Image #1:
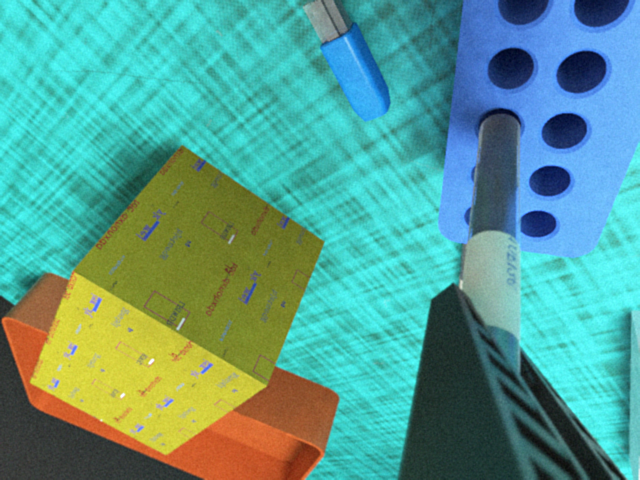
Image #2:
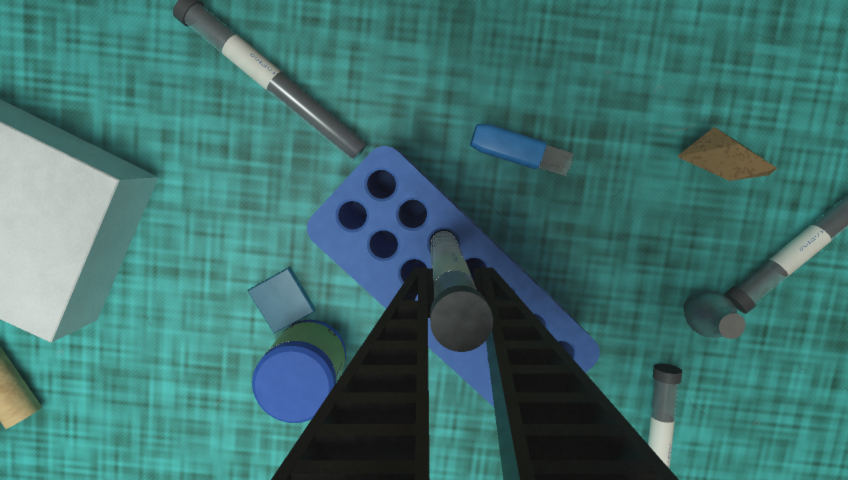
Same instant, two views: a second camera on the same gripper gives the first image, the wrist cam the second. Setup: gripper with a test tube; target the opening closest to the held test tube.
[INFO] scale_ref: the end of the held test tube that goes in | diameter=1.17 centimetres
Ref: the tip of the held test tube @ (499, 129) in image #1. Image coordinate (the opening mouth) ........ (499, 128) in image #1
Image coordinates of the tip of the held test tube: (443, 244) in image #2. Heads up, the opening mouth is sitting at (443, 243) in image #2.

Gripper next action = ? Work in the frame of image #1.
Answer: It's lined up and straight, so guide it straight in.
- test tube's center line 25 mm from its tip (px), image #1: (497, 177)
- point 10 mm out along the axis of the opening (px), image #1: (498, 145)
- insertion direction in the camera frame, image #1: [0.28, -0.66, 0.69]
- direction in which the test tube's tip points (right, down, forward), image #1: [0.28, -0.67, 0.69]
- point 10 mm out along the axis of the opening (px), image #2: (444, 247)
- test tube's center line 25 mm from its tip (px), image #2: (446, 254)
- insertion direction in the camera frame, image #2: [0.00, -0.15, 0.99]
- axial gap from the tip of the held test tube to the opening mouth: 1.1 mm
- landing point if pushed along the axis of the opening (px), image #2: (443, 243)
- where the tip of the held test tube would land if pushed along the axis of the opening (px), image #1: (499, 127)
